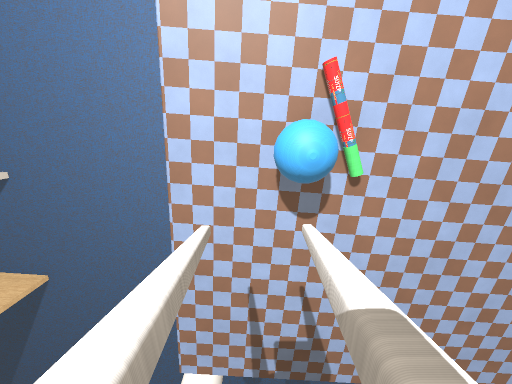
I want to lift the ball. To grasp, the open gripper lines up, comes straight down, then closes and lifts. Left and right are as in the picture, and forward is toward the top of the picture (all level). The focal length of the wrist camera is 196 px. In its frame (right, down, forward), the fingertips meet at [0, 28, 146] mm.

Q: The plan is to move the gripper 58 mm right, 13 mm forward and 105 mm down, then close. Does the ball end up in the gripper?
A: No

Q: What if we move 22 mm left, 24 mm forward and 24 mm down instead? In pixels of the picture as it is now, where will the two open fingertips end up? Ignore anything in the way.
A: [188, 190] and [270, 188]

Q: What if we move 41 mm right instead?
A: [265, 230] and [357, 229]

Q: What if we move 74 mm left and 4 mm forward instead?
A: [111, 224] and [202, 223]

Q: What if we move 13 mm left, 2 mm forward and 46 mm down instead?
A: [207, 205] and [278, 204]
